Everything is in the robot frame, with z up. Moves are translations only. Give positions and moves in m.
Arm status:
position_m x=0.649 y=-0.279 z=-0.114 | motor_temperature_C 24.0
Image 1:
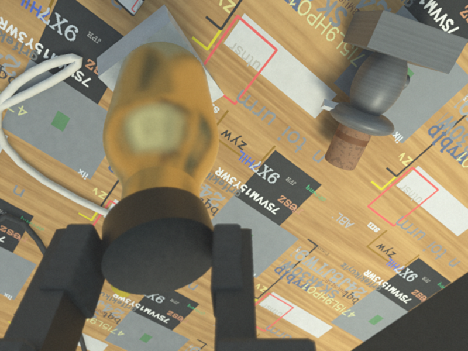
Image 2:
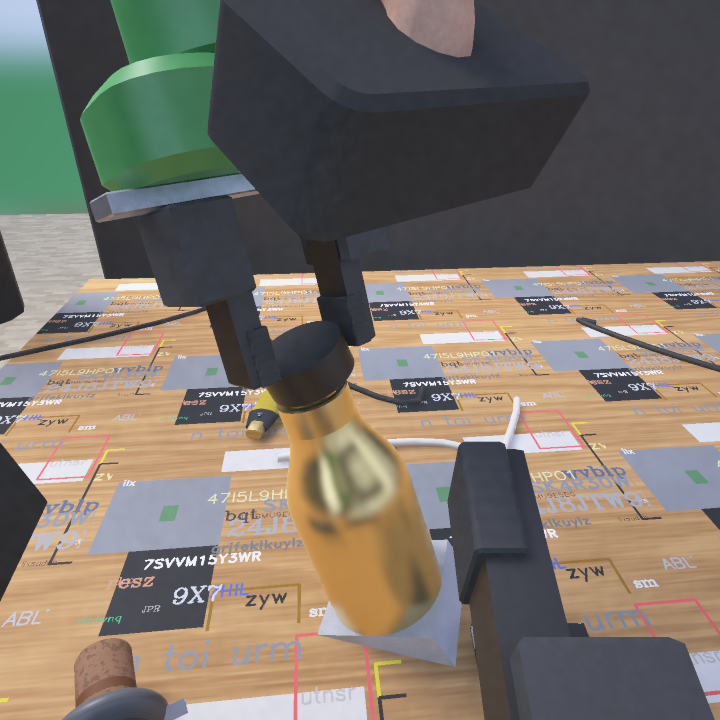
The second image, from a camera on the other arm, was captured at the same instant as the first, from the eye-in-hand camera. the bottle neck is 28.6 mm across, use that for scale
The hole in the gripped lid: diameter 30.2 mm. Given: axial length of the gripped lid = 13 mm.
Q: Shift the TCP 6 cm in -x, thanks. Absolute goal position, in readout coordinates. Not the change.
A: x=0.589 y=-0.279 z=-0.114
